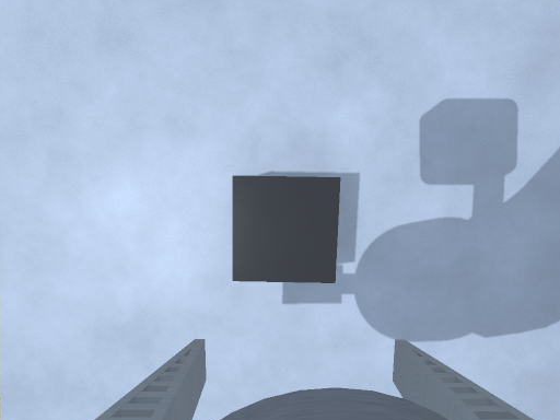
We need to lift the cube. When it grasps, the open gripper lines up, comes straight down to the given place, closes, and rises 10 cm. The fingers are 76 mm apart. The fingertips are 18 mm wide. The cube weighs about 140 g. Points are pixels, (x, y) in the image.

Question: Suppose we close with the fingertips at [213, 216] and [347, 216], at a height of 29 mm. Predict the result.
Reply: It's held firmly, and lifts cleanly.
